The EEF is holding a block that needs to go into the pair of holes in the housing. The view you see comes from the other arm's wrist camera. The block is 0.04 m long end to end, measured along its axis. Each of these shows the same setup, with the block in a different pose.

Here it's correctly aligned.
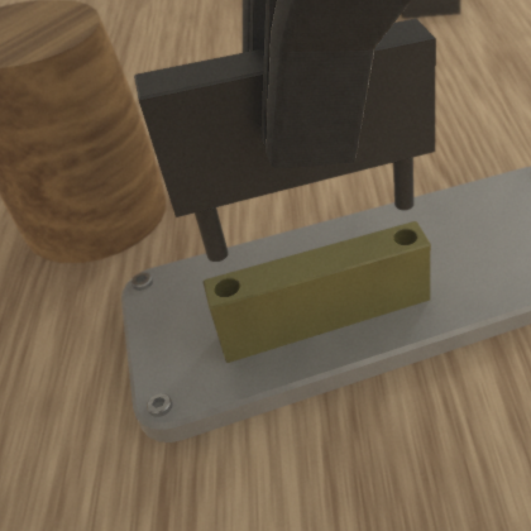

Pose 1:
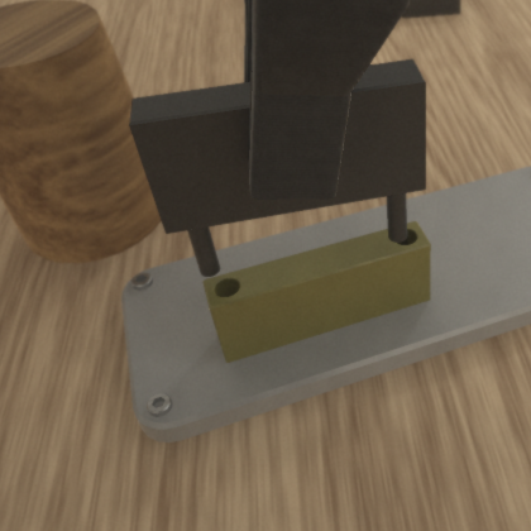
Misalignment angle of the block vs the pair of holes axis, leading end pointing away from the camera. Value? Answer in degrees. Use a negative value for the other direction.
0
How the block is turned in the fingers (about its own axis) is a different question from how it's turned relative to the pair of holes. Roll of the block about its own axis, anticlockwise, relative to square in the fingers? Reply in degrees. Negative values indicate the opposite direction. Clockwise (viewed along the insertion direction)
1
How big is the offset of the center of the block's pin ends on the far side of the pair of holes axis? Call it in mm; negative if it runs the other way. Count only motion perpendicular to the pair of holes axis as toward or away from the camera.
-0.2
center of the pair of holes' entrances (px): [319, 261]
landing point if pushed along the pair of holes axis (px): [307, 263]

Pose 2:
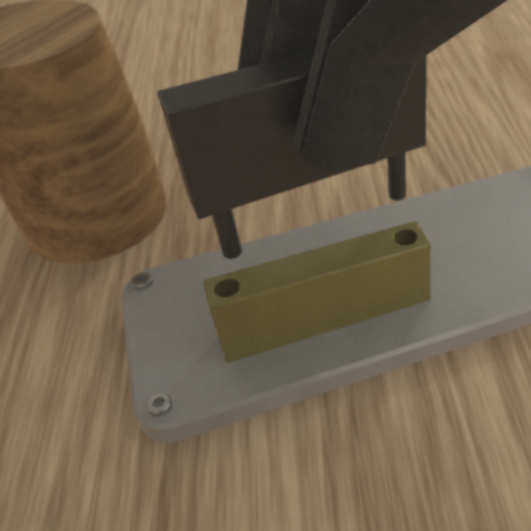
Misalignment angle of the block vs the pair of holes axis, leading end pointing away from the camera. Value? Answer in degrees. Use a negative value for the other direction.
1
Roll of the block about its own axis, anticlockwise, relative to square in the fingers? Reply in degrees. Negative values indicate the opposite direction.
-14
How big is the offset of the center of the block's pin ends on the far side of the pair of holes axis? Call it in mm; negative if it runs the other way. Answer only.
10.2
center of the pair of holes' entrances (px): [319, 261]
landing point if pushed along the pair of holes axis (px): [319, 229]

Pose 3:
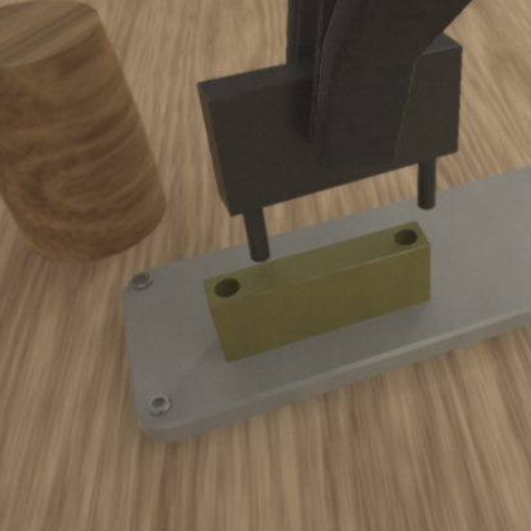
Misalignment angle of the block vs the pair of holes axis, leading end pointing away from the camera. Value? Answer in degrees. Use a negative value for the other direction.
-4
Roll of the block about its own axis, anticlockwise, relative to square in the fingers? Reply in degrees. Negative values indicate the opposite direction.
6
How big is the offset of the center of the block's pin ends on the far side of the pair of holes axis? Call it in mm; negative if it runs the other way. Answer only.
6.7
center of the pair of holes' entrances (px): [319, 261]
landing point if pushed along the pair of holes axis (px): [347, 236]

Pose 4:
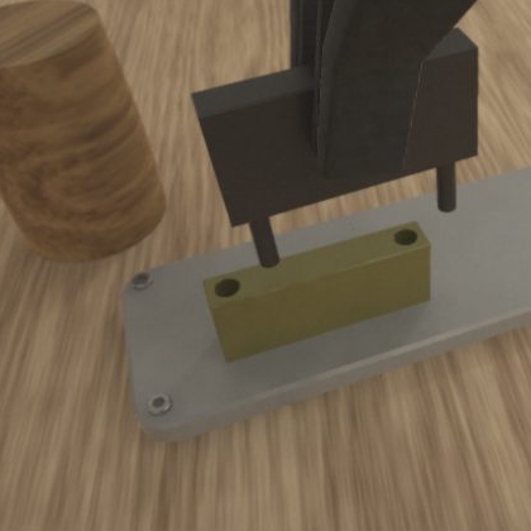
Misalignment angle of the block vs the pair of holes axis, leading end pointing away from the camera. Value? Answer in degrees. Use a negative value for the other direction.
1
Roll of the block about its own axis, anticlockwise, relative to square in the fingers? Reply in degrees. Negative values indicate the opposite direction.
1
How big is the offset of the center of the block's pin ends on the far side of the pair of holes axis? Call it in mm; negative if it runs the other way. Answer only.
1.5
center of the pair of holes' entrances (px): [319, 261]
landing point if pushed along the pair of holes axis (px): [362, 251]

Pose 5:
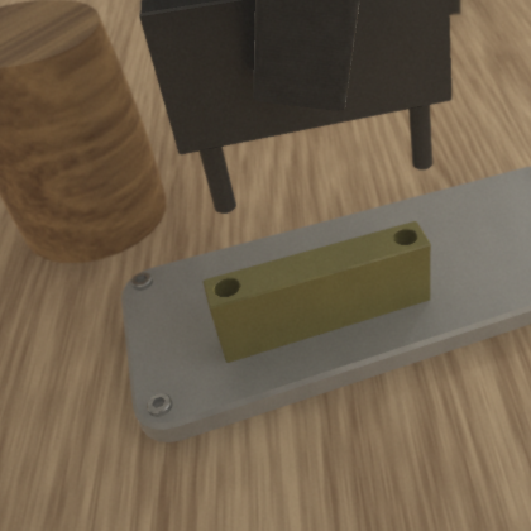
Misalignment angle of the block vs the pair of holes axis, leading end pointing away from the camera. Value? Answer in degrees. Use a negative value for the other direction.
-7
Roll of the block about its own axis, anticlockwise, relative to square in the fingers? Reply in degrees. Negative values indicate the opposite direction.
15
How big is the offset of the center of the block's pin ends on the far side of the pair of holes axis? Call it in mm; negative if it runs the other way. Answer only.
0.4
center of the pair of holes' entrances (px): [319, 261]
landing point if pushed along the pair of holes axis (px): [336, 257]

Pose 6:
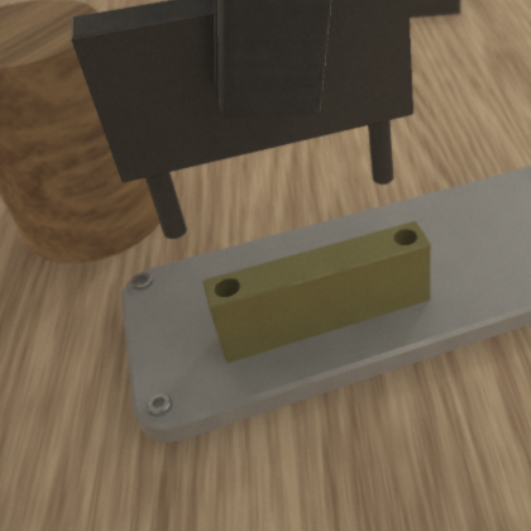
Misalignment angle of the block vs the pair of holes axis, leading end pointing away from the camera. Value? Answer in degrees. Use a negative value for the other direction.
-3
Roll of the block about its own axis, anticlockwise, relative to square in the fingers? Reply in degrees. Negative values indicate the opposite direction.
0
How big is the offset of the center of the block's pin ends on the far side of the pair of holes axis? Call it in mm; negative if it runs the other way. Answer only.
-5.7
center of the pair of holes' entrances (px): [319, 261]
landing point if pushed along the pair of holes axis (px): [297, 284]

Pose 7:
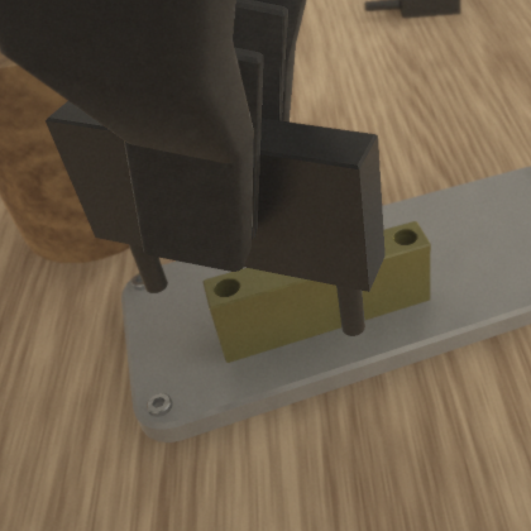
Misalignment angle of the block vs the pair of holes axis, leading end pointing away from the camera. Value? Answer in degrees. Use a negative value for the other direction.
0
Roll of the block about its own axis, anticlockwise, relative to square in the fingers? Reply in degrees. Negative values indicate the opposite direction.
-10
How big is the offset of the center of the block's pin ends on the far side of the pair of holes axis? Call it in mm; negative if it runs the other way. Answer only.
-17.1
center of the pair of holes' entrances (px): [319, 261]
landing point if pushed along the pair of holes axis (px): [259, 336]
